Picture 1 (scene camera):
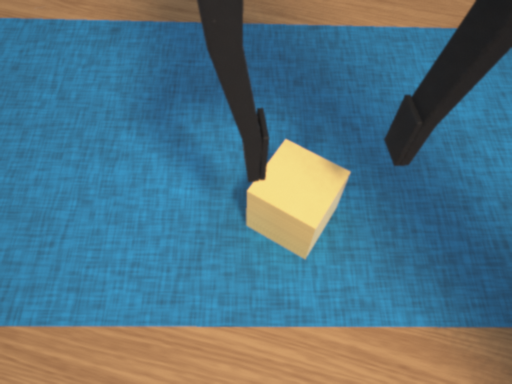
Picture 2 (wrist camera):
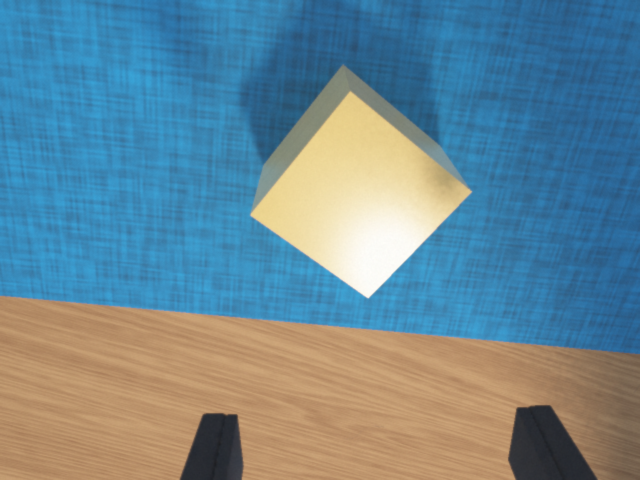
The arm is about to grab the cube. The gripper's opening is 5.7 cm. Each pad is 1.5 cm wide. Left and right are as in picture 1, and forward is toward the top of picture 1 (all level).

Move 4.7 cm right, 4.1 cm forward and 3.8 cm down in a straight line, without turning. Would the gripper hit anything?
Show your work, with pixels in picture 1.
Path of the gripper's tip: (326, 159) to (391, 139)
Height above the table: 10.7 cm to 6.9 cm
Nothing is in the way.
Answer: No.
